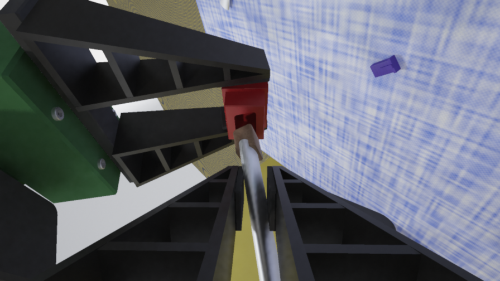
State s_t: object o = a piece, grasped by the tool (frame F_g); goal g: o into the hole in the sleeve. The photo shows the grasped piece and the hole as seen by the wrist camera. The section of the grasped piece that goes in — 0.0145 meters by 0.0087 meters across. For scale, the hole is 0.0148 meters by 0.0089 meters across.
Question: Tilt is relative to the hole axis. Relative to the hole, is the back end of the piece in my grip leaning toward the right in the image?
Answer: Yes

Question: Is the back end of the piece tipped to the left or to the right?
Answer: right

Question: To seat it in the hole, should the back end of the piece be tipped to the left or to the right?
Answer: left

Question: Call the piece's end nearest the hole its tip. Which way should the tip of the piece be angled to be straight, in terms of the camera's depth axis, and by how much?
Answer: Away from the camera, 5°

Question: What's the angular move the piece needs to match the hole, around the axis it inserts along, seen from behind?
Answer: 15 degrees clockwise

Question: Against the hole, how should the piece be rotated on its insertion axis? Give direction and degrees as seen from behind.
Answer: Clockwise 15°

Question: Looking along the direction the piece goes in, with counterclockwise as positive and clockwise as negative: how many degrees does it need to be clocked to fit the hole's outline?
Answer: -15°

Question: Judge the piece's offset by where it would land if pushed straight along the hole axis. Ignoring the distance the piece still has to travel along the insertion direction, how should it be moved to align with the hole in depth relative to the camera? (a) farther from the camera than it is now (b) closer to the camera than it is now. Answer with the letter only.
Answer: b

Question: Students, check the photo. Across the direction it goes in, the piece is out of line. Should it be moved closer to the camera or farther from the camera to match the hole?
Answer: Closer
